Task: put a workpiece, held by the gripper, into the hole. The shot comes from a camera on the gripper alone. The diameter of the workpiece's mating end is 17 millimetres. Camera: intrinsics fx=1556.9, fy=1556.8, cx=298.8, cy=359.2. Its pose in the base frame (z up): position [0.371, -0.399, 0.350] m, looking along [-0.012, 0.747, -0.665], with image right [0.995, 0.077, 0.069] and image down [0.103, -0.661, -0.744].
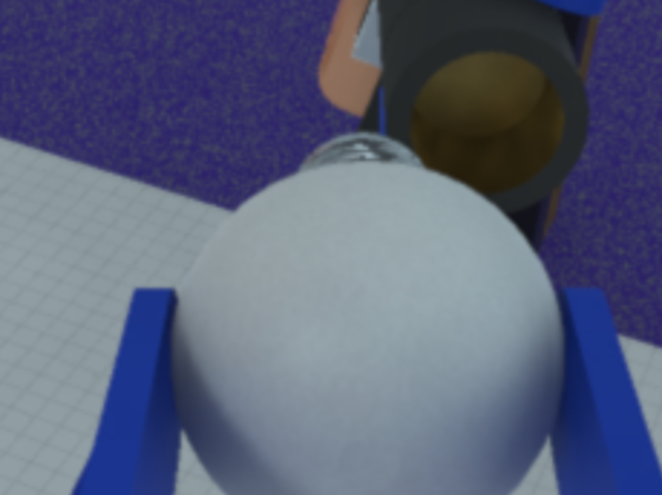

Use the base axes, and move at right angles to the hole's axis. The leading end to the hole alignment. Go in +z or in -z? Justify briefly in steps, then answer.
Move right ≈ 15.5 mm, along [0.97, 0.08, 0.21]
Move away from the camera ≈ -5.0 mm, along [0.22, -0.15, -0.96]
z: 15.5 × 0.21 + -5.0 × -0.96 = 8.1 mm
Answer: +z
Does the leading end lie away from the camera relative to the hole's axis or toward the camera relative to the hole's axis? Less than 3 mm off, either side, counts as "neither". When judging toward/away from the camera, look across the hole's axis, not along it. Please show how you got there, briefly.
Leading end at (362, 196), hole at (486, 125)
Gap along the axis ≈ 4.9 mm
Pushed straight in, it lands at (361, 178)
Its miss has a component of 37.9 px away from the camera
Scale that way ≈ 7.65 px/mm
Offset = 37.9 / 7.65 = 5.0 mm
Answer: Away
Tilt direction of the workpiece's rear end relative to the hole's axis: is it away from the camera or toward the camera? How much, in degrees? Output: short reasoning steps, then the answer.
Leading end at (362, 196)
50 mm back along its center line: (367, 418)
If it were straight, that would be at (368, 438)
The difference has a component of 20.0 px toward the camera
At about 9.11 px/mm, that's 20.0 / 9.11 = 2.2 mm
Its rear end leans asin(2.2 / 50) = 3° that way, so its leading end points away from the camera
Answer: Toward, 3°
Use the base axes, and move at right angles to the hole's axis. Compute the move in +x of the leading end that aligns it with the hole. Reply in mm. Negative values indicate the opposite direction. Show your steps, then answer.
Move right ≈ 15.5 mm, along [0.97, 0.08, 0.21]
Move away from the camera ≈ -5.0 mm, along [0.22, -0.15, -0.96]
x: 15.5 × 0.97 + -5.0 × 0.22 = 13.9 mm
Answer: +13.9
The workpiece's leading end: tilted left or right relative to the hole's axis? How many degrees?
0°
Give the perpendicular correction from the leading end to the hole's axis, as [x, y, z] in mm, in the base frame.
[14.0, 2.0, 8.0]
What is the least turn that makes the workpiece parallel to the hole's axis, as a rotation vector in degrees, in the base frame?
[3, 0, 0]
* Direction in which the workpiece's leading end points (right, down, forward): [0.02, -0.49, 0.87]
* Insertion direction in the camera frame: [0.02, -0.53, 0.85]
